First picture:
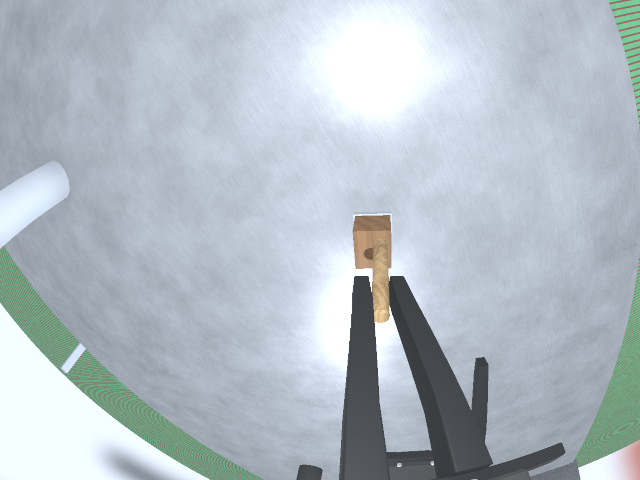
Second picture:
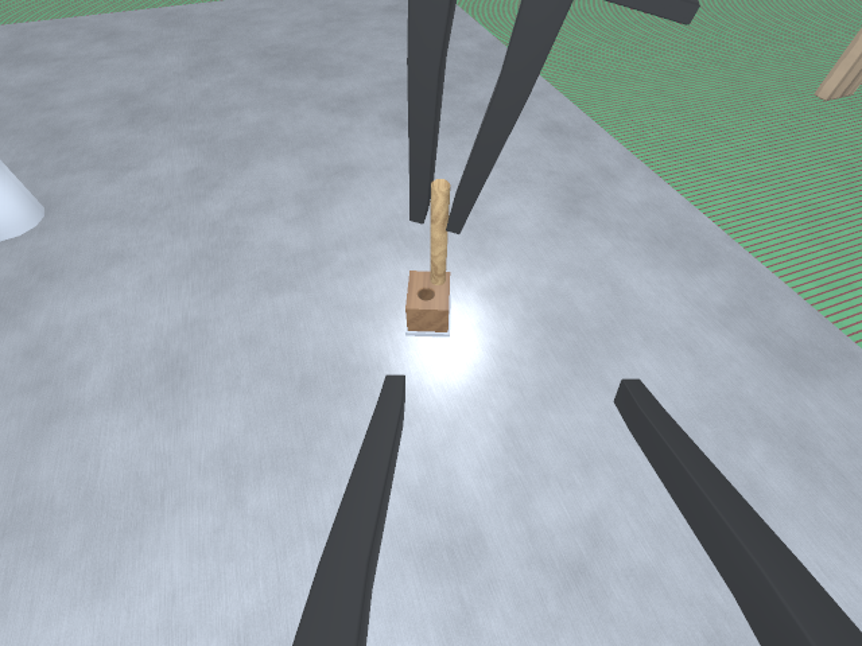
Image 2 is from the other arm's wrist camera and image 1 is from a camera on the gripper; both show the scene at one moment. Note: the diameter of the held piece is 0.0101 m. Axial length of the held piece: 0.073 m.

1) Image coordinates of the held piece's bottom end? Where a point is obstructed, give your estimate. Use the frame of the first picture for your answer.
(380, 243)

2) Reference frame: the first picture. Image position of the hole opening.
(371, 254)

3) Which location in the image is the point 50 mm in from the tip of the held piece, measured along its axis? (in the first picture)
(380, 289)

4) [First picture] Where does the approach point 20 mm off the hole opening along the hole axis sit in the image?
(369, 270)

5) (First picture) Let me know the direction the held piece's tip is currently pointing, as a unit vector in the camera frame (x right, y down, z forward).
[0.16, -0.52, 0.84]

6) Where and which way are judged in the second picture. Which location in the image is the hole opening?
(426, 293)

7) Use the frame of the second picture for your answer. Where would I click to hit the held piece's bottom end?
(437, 281)

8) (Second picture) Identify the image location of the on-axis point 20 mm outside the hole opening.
(425, 272)

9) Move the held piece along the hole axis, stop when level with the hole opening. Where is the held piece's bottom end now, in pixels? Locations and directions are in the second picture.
(437, 282)

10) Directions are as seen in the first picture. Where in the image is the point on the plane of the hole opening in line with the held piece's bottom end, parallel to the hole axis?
(380, 242)

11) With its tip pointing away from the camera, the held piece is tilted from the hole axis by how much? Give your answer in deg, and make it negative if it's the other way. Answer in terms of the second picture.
0

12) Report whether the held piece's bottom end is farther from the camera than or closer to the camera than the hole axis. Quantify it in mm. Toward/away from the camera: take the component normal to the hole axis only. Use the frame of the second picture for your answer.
farther, 9.6 mm

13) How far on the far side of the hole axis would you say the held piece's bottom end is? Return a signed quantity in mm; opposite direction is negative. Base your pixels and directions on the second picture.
+9.6

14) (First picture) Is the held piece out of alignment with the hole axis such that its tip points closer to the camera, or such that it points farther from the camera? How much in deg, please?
0 degrees
